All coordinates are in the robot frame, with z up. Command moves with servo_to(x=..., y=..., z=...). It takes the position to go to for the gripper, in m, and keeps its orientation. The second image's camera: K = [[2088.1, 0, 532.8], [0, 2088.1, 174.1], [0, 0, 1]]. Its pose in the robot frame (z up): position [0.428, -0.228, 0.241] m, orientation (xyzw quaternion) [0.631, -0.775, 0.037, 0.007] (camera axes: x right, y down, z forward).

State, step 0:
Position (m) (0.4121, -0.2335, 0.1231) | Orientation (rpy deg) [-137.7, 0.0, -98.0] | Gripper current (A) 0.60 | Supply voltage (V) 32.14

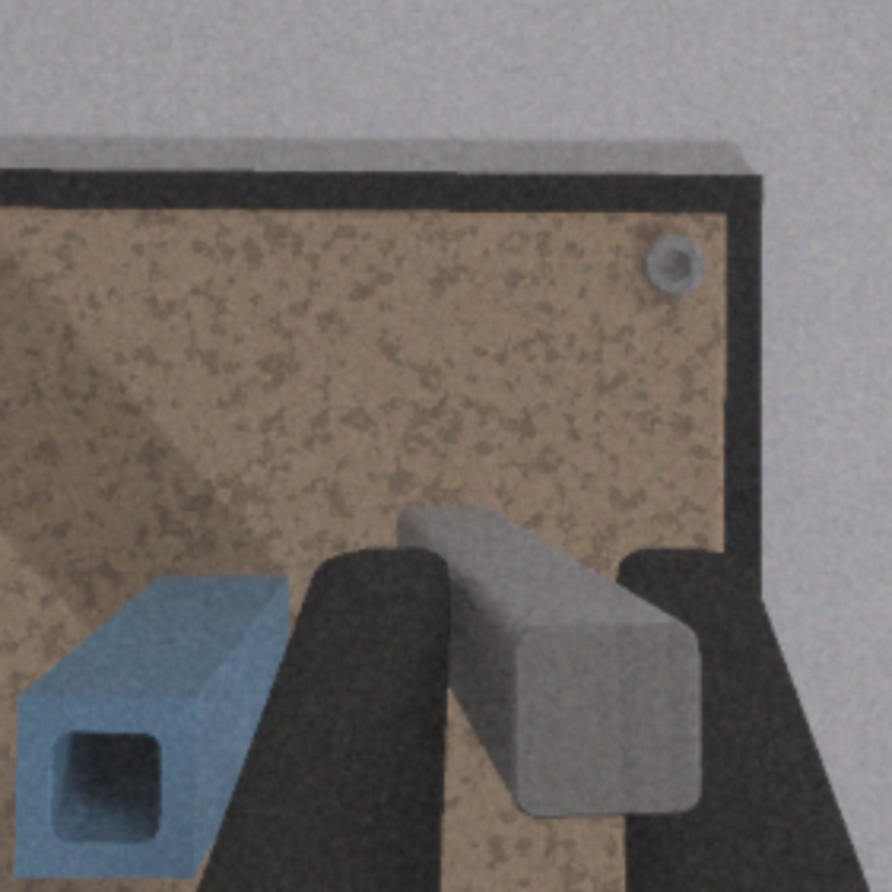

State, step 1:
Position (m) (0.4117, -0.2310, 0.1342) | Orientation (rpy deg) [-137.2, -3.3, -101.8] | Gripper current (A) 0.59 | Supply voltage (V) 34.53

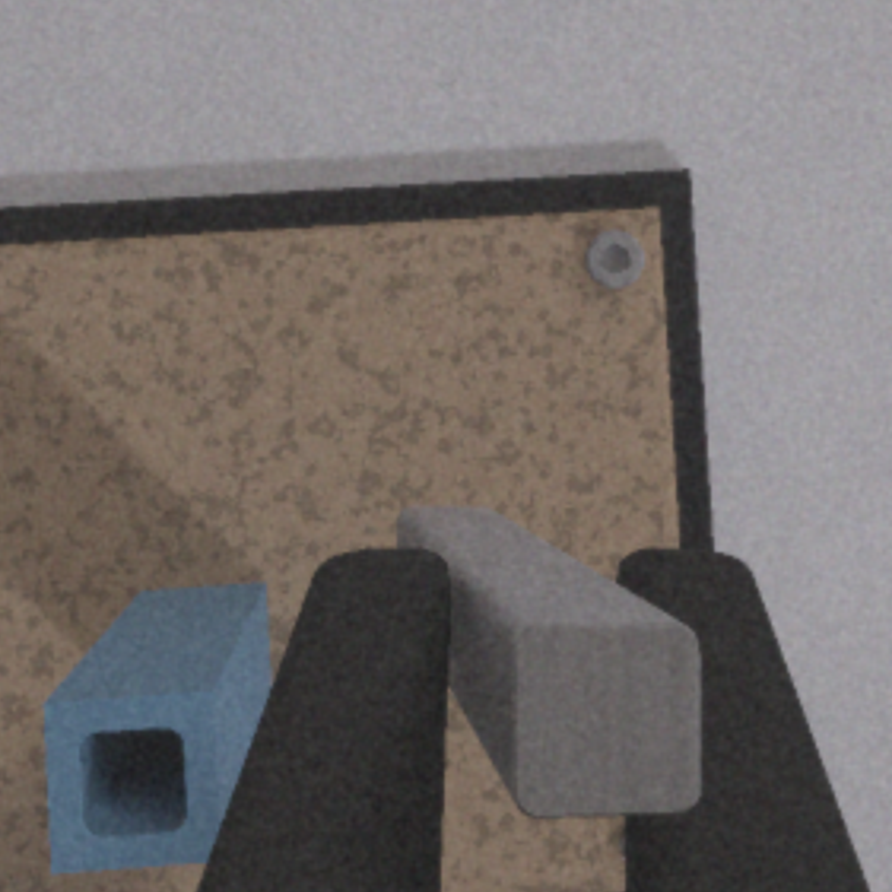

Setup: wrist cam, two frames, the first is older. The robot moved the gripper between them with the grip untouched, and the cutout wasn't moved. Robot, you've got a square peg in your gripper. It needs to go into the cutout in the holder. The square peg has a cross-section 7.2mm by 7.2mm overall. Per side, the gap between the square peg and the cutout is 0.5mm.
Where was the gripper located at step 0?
(0.4121, -0.2335, 0.1231)
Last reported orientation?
[-137.2, -3.3, -101.8]
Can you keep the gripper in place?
servo_to(x=0.4117, y=-0.2310, z=0.1342)
